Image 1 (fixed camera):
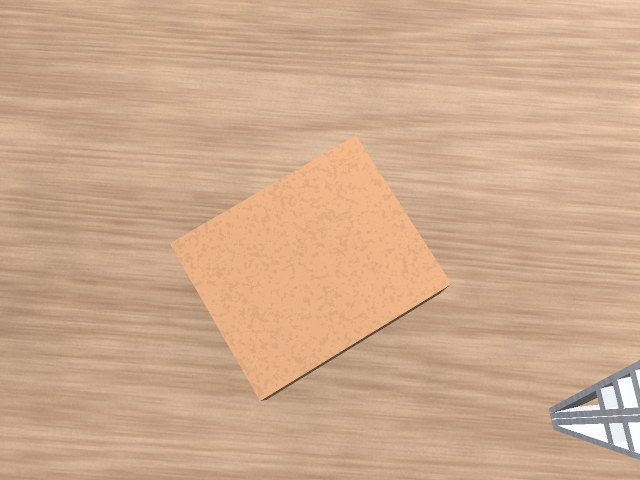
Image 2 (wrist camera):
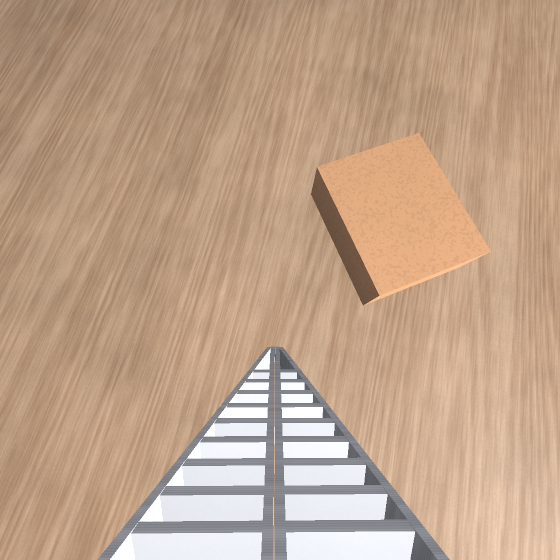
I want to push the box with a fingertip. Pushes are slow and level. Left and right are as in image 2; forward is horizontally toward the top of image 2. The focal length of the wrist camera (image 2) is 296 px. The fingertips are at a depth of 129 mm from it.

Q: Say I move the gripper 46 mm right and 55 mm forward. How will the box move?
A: It slides along with almost no turn.

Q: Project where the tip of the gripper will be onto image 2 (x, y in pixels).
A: (370, 240)

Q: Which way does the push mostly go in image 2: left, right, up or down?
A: up

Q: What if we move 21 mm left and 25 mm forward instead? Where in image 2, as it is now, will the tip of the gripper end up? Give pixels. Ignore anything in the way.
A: (228, 301)

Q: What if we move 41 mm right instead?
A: (368, 357)
